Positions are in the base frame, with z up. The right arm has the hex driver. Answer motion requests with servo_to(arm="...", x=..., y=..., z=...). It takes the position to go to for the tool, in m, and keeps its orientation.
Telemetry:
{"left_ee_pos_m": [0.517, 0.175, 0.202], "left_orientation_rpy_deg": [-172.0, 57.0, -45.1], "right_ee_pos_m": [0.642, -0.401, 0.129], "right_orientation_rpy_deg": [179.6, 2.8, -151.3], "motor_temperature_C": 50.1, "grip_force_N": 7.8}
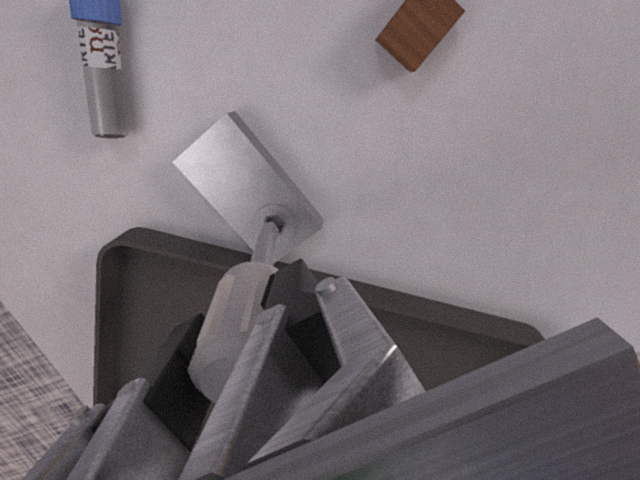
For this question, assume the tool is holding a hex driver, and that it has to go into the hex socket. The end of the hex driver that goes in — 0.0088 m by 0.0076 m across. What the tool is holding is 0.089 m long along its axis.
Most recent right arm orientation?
[179.6, 2.8, -151.3]
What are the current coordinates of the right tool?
[0.642, -0.401, 0.129]
